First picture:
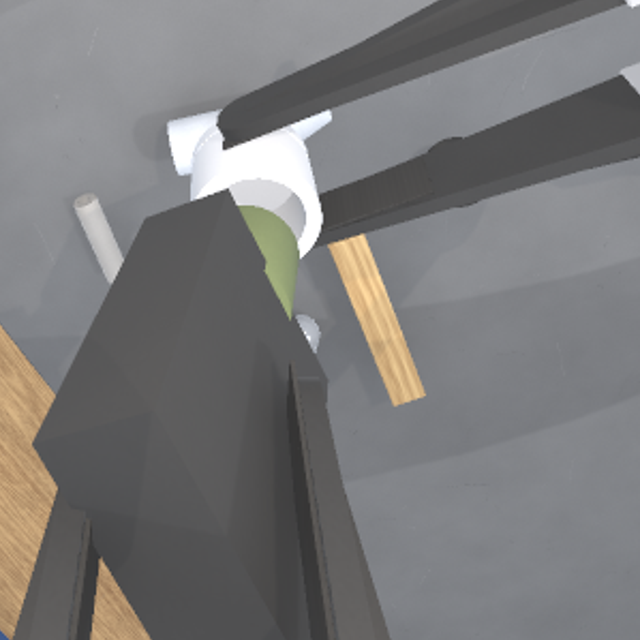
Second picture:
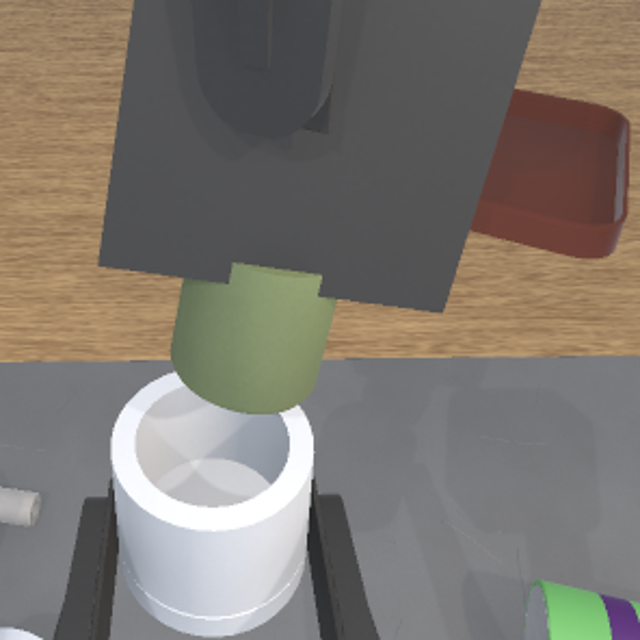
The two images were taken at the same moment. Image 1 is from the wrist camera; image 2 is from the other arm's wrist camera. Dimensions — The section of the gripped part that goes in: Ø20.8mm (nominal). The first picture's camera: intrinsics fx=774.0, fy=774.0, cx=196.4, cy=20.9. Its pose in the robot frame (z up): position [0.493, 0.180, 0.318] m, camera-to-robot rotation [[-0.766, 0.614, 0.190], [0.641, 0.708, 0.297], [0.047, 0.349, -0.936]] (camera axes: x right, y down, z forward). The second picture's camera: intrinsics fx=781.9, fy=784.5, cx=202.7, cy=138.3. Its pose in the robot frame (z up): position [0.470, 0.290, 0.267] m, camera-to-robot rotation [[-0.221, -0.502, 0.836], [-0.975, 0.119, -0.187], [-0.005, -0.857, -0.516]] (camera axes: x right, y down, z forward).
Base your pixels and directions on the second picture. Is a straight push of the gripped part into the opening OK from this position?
Not yet. Tilt the gripped part's rear end 10 degrees left and 8 degrees to the near side, pivoting on its leading end. Shift the gripped part 4 mm left. Then slide it straight in.
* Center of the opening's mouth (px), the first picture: (256,220)
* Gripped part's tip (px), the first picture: (249,247)
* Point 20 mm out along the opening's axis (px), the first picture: (262,281)
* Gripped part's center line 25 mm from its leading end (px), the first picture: (231,324)
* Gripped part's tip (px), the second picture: (242,366)
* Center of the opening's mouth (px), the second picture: (212,439)
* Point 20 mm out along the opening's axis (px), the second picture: (211,334)
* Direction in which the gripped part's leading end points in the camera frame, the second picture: [-0.17, 0.93, 0.34]
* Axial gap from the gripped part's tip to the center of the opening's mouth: 14 mm
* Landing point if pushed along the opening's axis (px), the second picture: (240,436)
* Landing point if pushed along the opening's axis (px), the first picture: (246,207)
